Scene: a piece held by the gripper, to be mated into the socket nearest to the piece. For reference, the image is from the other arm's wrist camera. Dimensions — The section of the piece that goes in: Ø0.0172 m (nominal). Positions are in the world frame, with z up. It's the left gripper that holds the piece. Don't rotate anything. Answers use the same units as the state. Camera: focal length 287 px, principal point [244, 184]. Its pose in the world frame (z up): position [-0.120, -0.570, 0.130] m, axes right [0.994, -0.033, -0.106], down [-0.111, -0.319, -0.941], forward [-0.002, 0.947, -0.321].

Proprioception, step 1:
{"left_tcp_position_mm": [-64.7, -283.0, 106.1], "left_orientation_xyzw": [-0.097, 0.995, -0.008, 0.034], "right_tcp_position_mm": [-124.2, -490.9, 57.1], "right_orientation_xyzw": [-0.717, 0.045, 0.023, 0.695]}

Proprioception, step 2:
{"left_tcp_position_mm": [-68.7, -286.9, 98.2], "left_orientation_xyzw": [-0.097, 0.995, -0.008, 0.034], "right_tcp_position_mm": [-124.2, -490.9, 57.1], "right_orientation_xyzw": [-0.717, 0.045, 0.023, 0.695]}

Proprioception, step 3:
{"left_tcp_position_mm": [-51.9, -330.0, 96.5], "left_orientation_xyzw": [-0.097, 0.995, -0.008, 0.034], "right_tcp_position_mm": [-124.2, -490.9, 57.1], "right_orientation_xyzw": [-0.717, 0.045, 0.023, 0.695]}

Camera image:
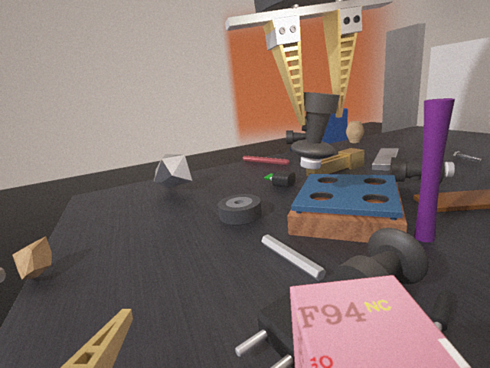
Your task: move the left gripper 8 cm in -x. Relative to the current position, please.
[-80.0, 0.0, 0.0]
